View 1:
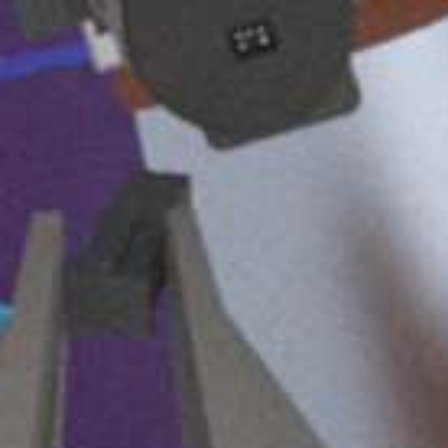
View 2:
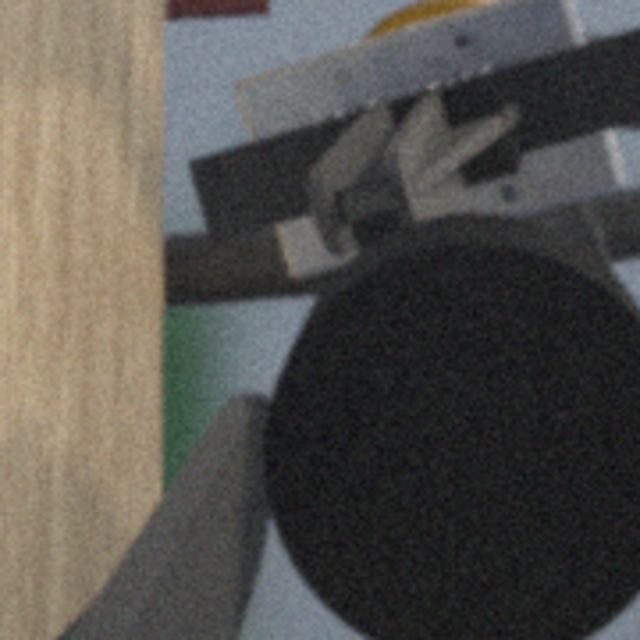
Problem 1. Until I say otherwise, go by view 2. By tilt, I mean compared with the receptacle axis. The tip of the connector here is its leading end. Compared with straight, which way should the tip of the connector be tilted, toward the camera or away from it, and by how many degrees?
Away from the camera, 2.4°

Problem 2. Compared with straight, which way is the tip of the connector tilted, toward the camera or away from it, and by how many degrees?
Toward the camera, 2.4°

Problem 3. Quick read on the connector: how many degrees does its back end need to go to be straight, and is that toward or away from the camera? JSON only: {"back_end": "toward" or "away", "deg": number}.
{"back_end": "toward", "deg": 2.4}

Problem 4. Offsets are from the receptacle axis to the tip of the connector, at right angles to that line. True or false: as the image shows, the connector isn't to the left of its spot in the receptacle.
False

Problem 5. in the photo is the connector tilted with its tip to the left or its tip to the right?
right

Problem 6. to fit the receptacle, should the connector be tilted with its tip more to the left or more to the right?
left
